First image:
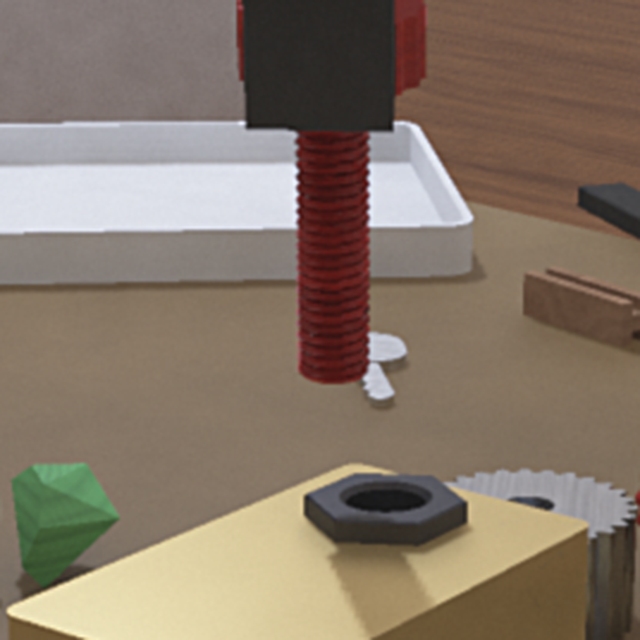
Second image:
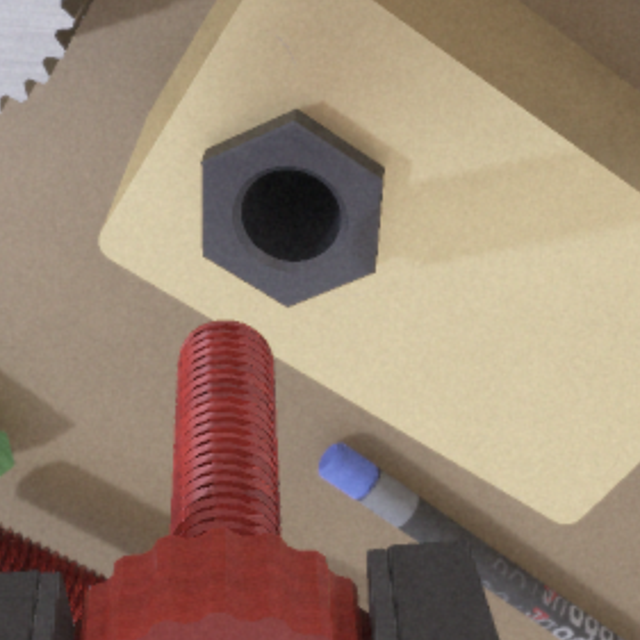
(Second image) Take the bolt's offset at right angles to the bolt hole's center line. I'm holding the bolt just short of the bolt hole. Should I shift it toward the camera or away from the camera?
I should shift it toward the camera.
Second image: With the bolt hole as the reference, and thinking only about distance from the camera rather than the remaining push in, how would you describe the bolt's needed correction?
Closer to the camera
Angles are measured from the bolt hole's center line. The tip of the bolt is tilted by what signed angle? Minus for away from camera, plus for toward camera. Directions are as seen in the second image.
-2°
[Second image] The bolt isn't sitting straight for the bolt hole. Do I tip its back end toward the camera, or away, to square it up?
Away
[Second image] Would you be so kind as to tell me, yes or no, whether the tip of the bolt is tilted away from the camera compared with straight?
Yes
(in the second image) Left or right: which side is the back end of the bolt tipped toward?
Right
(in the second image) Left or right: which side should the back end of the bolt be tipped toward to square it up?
Left
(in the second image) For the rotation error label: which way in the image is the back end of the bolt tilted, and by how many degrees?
Right, 7°
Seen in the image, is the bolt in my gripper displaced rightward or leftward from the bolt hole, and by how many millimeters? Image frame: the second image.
Leftward, 4 mm
